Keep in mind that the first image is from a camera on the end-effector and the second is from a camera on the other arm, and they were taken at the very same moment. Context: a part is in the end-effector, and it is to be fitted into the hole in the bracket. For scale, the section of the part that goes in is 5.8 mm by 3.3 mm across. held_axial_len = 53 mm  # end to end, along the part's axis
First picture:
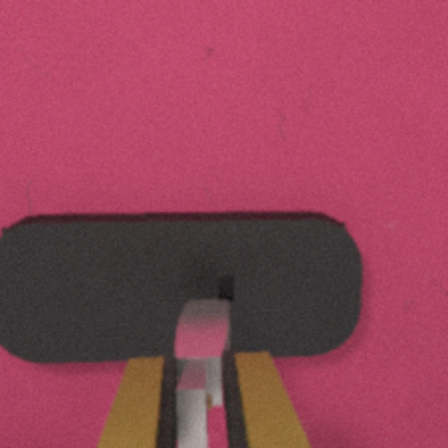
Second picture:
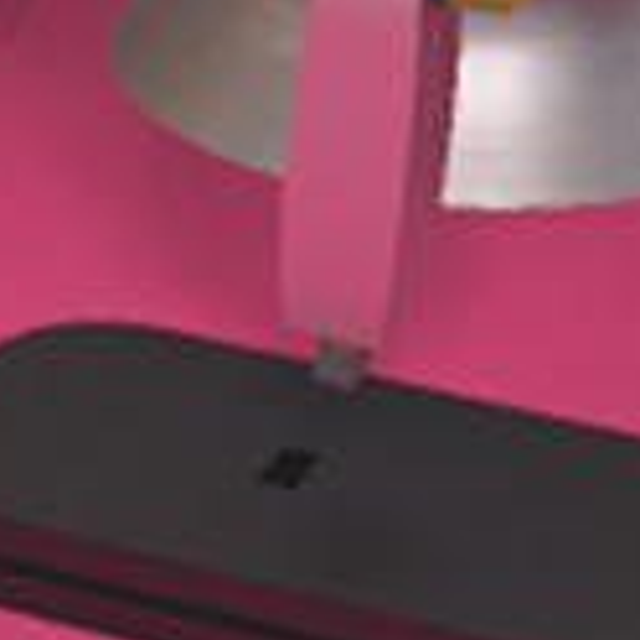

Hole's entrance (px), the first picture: (225,288)
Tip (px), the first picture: (210,312)
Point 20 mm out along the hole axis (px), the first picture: (230,319)
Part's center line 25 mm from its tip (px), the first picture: (203,356)
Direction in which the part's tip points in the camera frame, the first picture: [0.00, -0.22, 0.98]
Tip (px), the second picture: (344,368)
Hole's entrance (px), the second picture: (288,468)
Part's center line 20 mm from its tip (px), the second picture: (370,145)
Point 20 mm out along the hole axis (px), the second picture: (292,246)
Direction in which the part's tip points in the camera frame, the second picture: [-0.11, 0.84, 0.53]
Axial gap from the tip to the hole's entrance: 8.9 mm
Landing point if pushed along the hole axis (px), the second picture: (342,464)
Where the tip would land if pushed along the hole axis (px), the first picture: (209,298)

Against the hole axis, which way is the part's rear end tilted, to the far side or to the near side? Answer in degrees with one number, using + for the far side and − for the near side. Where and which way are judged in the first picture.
-0.9

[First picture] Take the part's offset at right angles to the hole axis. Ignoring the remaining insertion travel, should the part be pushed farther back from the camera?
No.

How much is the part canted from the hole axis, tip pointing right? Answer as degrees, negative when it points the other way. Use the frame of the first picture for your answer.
+4.6

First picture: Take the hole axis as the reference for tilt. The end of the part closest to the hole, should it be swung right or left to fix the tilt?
It should be swung left.

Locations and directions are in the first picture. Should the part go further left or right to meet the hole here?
right

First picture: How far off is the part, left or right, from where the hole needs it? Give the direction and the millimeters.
4.0 mm left
